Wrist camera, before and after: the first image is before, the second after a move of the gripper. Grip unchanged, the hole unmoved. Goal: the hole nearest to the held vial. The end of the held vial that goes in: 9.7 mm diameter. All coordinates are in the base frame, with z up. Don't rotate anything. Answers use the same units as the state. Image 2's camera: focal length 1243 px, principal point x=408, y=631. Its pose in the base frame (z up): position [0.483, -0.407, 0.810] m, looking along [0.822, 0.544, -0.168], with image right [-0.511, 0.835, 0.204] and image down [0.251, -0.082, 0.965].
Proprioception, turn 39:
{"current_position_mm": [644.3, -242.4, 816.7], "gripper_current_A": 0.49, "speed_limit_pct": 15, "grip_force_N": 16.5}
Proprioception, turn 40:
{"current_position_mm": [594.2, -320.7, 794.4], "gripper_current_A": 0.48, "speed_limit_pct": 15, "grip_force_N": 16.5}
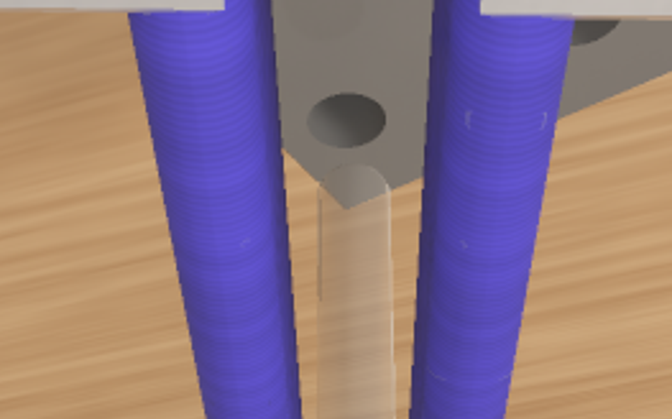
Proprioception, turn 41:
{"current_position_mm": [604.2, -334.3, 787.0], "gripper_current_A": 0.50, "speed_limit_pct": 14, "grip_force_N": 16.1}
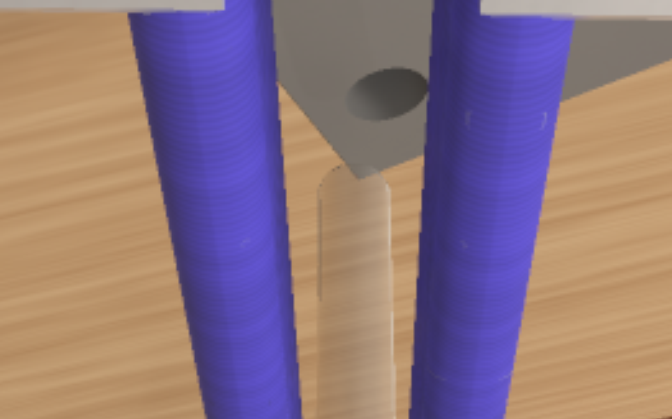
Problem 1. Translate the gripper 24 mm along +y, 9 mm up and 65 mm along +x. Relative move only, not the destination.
[65.0, 24.0, 9.0]
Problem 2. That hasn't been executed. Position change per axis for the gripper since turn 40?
[10.0, -13.6, -7.4]
